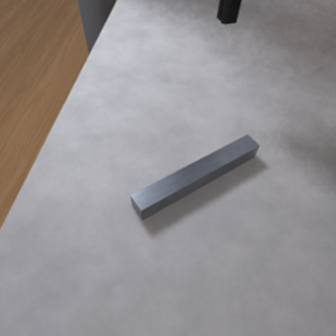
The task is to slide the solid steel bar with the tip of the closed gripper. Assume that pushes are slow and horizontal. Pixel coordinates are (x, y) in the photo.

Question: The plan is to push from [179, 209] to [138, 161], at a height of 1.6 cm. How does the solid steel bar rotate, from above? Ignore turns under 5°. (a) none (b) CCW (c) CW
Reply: c
